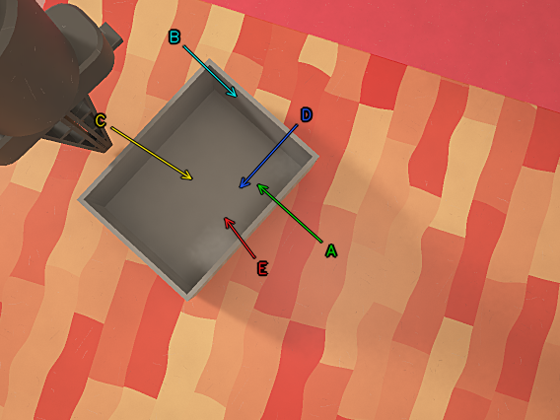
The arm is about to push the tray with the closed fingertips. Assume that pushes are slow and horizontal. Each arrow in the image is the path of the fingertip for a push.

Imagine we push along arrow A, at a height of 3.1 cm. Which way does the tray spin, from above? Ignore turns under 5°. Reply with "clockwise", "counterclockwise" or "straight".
counterclockwise
